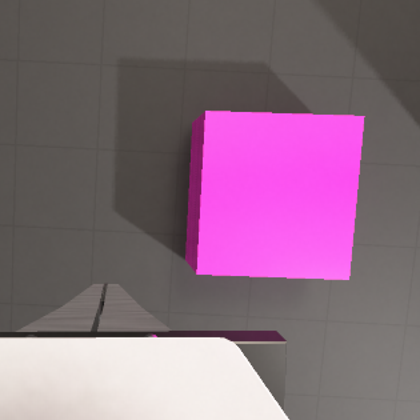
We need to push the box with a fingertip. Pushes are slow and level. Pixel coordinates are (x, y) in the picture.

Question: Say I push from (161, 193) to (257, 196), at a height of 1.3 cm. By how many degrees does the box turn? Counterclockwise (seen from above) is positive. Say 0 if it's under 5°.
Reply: 0

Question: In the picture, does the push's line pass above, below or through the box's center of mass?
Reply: Through it

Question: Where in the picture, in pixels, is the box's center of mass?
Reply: (265, 195)

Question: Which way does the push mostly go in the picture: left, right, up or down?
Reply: right
